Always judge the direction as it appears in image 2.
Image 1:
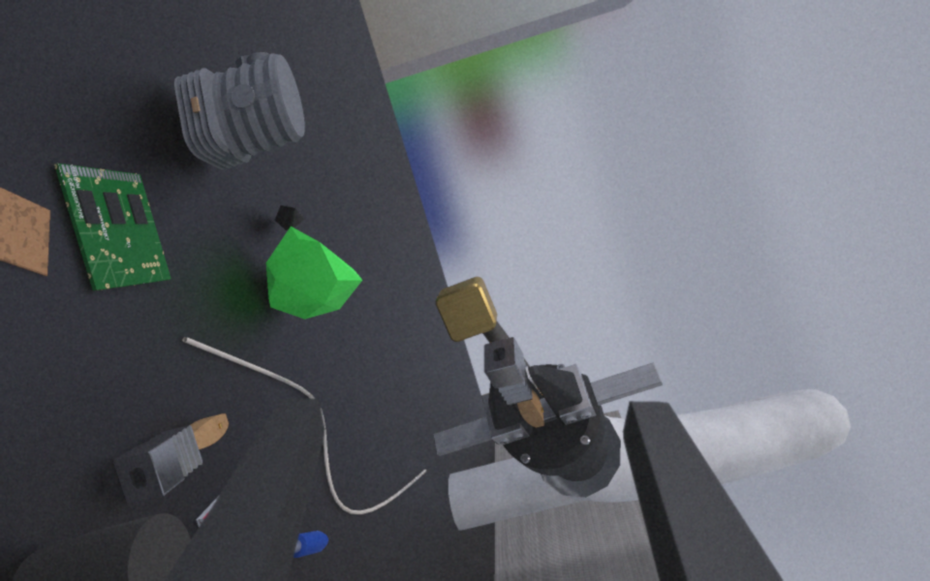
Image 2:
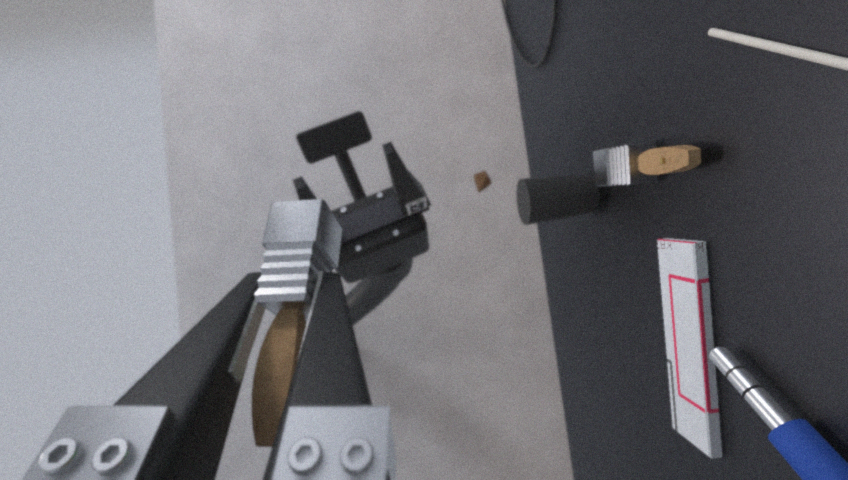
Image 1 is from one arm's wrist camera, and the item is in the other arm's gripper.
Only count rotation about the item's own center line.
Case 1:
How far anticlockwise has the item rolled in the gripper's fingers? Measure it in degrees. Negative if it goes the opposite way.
7
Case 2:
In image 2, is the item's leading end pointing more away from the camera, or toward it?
away
